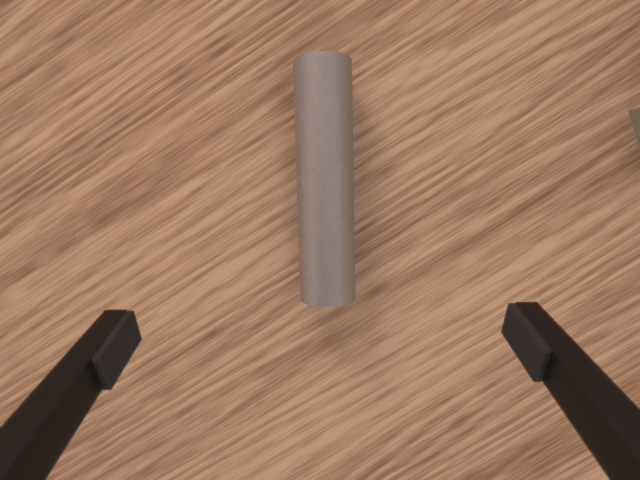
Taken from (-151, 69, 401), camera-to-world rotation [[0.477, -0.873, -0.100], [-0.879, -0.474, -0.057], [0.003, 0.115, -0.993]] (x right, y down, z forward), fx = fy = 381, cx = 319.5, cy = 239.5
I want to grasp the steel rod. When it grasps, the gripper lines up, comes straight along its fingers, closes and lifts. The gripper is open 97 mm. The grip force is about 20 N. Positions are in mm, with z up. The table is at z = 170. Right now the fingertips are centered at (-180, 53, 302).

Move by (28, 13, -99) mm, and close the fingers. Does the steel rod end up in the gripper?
No.

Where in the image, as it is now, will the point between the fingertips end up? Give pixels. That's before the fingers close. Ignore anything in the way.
(324, 199)

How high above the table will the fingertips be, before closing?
33 mm

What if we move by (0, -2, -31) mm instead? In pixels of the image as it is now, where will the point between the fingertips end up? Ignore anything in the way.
(324, 293)

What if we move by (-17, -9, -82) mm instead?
(319, 304)

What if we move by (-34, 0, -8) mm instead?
(265, 410)

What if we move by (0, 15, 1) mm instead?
(269, 295)

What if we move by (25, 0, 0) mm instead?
(366, 239)

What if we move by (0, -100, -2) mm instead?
(628, 479)

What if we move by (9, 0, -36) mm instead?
(332, 266)

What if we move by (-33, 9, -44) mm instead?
(259, 346)
